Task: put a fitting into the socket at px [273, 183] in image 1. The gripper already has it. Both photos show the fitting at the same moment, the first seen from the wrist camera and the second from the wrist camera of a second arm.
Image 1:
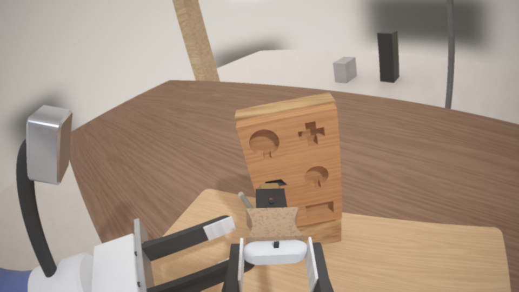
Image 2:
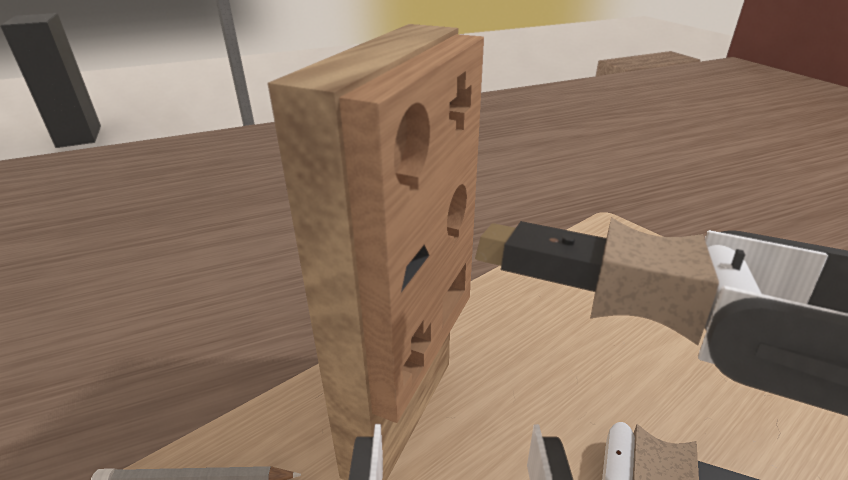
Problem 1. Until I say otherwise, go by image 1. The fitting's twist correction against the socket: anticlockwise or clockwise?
The twist correction is anticlockwise.
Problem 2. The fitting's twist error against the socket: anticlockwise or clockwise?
The twist error is clockwise.
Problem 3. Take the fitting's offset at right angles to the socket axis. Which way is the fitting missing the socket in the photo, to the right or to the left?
It's missing it to the left.
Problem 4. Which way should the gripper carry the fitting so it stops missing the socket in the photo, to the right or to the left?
It should carry it to the right.
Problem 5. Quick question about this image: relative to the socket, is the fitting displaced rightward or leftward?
It's displaced leftward.
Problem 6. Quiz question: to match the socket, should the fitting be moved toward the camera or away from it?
Away from it
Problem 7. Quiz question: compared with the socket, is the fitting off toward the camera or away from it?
Toward it
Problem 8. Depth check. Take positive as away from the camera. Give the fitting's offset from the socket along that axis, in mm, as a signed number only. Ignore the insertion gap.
-16.4
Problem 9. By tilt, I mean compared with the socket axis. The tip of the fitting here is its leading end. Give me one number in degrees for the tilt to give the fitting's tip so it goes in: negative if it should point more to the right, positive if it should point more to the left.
-1.9°
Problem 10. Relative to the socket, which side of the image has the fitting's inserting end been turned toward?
Left
